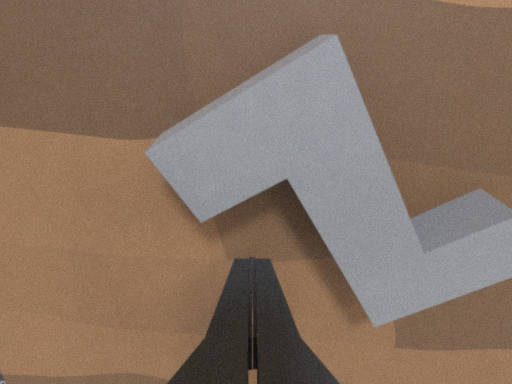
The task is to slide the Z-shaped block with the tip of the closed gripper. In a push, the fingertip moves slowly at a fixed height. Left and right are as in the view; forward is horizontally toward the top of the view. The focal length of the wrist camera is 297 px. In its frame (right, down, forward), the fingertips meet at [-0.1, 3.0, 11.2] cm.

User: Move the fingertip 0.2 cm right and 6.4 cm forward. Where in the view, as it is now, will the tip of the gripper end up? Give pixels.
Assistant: [256, 94]

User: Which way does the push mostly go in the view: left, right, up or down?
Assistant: up

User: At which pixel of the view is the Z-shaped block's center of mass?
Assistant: [351, 204]

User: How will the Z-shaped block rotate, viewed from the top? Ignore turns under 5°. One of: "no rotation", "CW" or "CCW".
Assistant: CW
